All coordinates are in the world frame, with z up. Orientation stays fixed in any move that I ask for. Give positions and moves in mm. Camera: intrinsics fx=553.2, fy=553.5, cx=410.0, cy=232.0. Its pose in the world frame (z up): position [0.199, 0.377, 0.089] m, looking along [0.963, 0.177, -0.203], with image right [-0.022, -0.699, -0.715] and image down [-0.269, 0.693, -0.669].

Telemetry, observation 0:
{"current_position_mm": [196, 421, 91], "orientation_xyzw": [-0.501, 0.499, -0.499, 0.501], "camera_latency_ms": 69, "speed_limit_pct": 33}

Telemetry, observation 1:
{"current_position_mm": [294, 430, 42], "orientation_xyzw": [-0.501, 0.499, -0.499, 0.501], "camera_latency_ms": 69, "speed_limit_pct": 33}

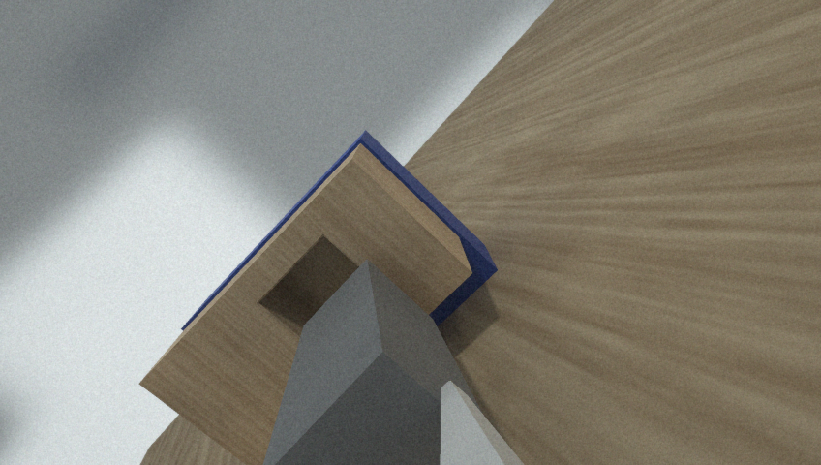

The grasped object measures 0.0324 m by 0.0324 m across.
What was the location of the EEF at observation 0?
[196, 421, 91]
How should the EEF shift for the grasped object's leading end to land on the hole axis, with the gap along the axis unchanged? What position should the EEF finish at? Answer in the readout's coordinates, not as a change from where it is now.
[294, 437, 57]
